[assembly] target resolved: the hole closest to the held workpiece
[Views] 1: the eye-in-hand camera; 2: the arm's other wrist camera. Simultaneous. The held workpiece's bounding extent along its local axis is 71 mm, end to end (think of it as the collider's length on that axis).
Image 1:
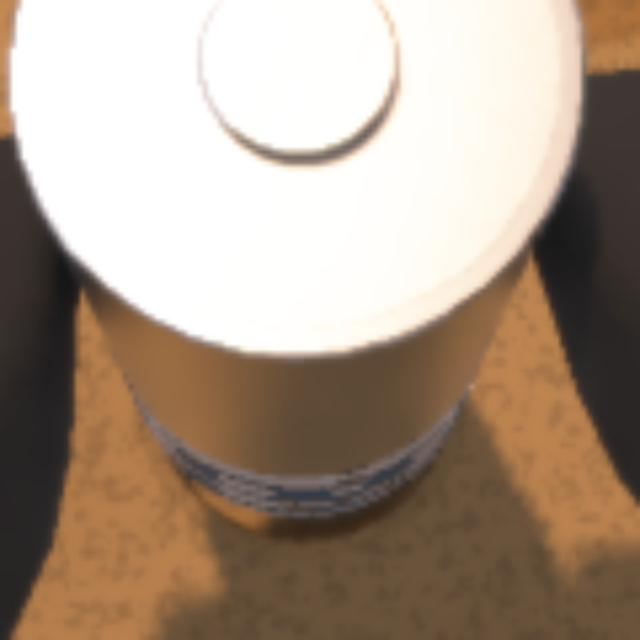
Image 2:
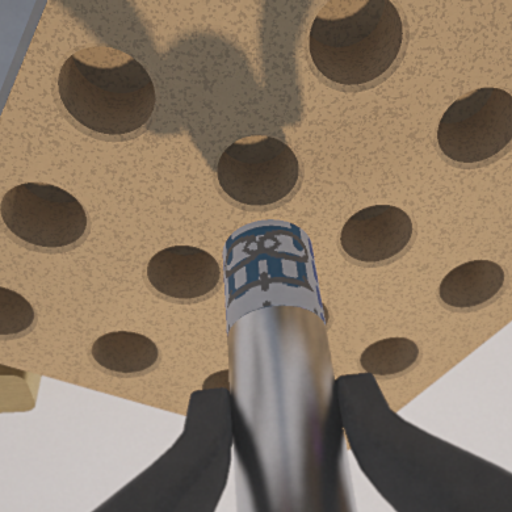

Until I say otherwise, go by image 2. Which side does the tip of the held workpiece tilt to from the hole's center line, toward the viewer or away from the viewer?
toward
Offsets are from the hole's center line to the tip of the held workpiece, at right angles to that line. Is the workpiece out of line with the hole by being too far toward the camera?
No
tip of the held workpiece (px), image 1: (301, 339)
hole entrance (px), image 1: (303, 386)
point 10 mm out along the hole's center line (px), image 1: (305, 381)
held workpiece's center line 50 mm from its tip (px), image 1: (299, 175)
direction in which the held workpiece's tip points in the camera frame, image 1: [-0.03, 0.30, 0.95]
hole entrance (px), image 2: (258, 175)
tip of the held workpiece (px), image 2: (267, 251)
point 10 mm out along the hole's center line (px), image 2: (261, 197)
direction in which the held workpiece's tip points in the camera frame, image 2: [-0.12, -0.79, 0.60]
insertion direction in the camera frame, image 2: [-0.12, -0.73, 0.67]
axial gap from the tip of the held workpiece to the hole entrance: 28 mm
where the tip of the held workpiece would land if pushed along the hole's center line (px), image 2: (259, 180)
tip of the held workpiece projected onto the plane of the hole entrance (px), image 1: (297, 360)
